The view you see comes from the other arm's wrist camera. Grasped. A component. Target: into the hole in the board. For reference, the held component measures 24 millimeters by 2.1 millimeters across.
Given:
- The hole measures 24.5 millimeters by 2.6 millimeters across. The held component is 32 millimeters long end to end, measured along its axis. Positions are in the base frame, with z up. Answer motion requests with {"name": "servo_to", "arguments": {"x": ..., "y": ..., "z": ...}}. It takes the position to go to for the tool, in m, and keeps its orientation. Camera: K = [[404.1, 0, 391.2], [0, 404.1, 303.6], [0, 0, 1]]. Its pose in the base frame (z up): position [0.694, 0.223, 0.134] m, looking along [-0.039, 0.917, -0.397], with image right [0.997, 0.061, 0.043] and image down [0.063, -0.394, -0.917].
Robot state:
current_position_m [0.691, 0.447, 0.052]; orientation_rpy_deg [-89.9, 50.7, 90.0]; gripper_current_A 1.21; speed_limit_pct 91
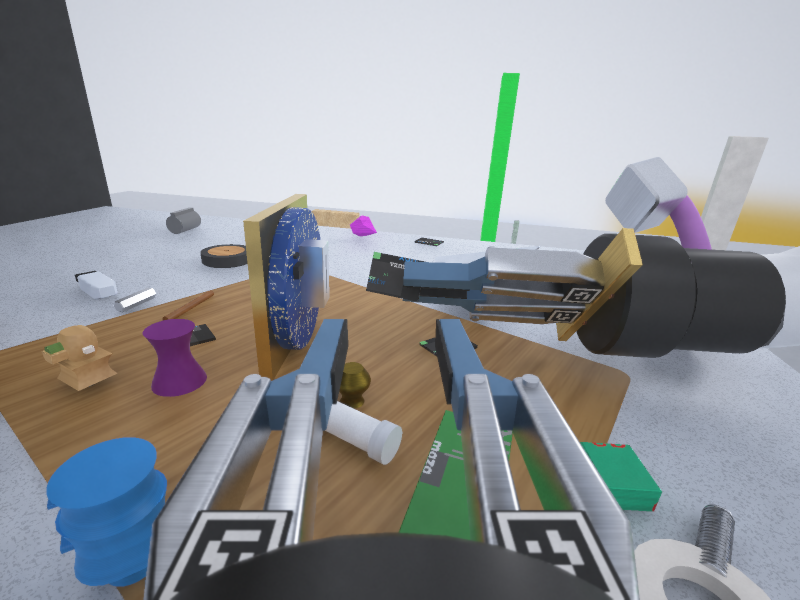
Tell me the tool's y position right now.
0.447 m
